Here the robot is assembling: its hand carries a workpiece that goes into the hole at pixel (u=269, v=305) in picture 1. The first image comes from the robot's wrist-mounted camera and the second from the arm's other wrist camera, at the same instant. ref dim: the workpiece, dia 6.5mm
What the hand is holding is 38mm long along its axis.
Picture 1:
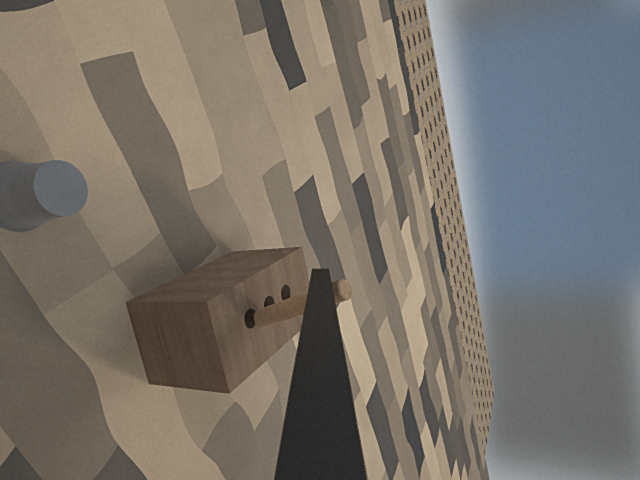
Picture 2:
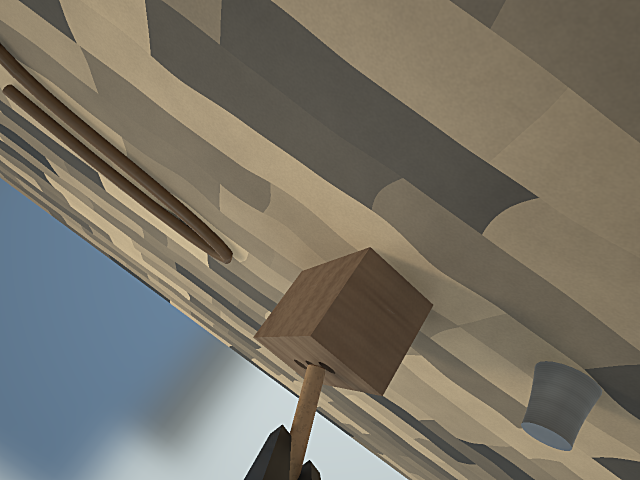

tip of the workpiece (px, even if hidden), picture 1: (260, 318)
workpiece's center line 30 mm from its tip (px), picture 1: (325, 296)
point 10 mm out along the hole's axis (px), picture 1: (293, 305)
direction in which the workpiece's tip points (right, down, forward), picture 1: [-0.73, 0.33, 0.60]
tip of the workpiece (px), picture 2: (317, 366)
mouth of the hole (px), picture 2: (313, 366)
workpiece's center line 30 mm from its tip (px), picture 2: (293, 460)
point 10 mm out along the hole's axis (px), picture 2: (297, 390)
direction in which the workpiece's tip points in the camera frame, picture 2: [0.25, -0.88, 0.41]
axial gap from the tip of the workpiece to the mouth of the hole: 1 mm
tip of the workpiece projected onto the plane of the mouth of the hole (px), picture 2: (318, 364)
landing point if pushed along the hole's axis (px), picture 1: (257, 318)
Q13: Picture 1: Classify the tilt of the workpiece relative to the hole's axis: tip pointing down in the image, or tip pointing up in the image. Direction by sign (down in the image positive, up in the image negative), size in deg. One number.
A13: 14
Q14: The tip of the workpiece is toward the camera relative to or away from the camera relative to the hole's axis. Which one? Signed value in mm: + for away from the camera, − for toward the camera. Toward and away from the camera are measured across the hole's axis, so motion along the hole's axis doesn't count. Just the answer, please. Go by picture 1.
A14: -7
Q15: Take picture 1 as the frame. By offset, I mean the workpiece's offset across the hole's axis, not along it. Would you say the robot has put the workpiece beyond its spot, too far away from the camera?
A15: No
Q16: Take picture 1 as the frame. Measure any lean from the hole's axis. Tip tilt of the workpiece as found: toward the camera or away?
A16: As found, the tip is tilted 12° away from the camera.
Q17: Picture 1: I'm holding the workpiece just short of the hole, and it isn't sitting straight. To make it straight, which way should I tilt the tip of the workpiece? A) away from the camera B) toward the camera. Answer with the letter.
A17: B
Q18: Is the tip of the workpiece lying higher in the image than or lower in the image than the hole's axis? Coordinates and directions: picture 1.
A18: lower
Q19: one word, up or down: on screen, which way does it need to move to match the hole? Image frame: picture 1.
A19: up
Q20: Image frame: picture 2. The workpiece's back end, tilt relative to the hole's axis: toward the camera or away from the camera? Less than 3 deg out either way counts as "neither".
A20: neither
